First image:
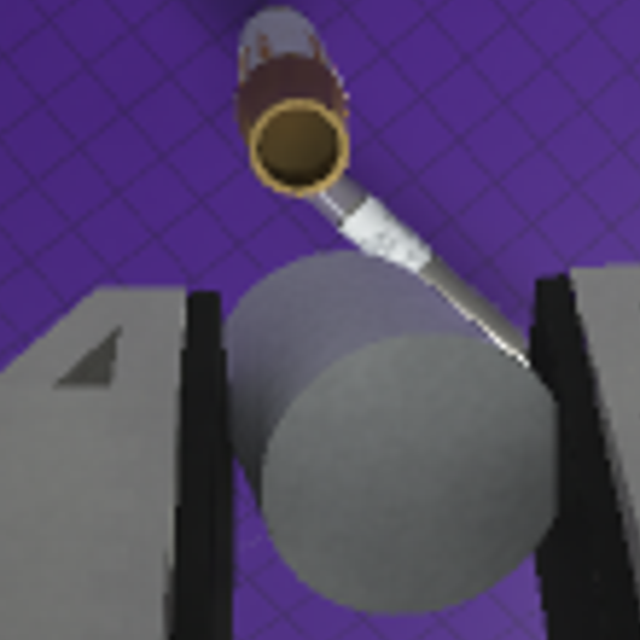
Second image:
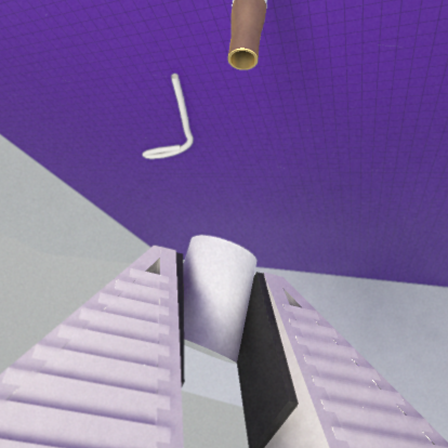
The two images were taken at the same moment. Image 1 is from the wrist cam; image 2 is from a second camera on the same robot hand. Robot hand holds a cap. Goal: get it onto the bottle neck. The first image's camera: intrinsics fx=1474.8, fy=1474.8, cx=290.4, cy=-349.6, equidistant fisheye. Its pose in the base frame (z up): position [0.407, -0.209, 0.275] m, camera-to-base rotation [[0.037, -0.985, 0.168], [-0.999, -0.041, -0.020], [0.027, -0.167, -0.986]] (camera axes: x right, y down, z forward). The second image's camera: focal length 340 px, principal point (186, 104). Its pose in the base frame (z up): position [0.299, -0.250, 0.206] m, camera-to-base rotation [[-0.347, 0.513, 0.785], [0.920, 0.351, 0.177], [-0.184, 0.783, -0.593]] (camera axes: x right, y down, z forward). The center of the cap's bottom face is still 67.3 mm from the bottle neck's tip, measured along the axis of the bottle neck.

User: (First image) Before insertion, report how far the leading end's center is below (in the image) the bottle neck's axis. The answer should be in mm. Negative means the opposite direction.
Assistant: 3
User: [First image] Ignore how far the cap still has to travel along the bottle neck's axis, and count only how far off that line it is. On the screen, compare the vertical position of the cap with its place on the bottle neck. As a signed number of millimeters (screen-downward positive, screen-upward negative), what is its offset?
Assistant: +3 mm
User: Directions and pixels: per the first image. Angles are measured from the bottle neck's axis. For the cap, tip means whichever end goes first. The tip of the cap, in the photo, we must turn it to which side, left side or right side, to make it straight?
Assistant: right
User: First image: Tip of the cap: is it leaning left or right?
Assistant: Left.
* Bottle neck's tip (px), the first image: (298, 147)
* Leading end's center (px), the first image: (338, 369)
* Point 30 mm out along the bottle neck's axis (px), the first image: (309, 204)
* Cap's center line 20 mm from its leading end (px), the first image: (417, 478)
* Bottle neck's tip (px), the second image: (242, 59)
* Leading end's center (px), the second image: (223, 249)
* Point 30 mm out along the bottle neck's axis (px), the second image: (234, 127)
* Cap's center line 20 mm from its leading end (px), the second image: (198, 347)
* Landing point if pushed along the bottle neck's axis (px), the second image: (245, 53)
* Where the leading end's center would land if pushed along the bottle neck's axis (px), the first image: (301, 176)
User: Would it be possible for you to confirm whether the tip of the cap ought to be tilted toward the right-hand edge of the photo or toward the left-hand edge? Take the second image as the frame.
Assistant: It ought to be tilted toward the left-hand edge.
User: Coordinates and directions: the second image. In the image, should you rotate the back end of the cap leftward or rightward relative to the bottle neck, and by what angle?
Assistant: Rightward, 8°
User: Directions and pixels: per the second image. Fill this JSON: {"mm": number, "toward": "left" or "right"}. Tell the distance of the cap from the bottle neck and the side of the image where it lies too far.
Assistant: {"mm": 1, "toward": "right"}
